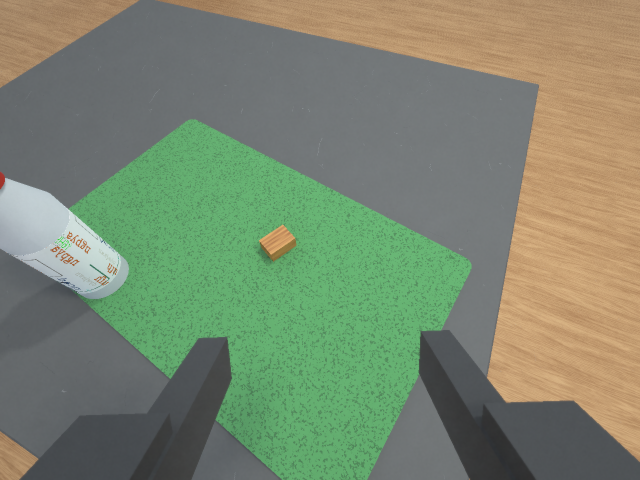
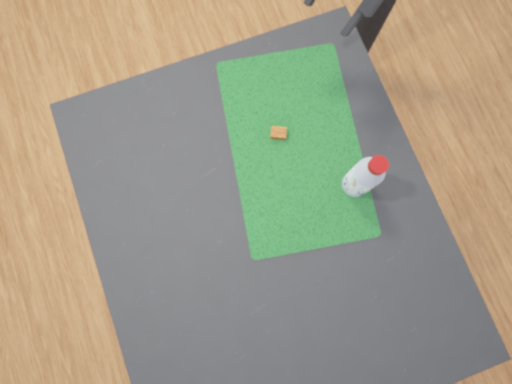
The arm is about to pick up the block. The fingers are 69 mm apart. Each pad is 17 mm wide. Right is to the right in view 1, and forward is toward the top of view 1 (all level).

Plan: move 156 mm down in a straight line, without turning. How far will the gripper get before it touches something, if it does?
All the way
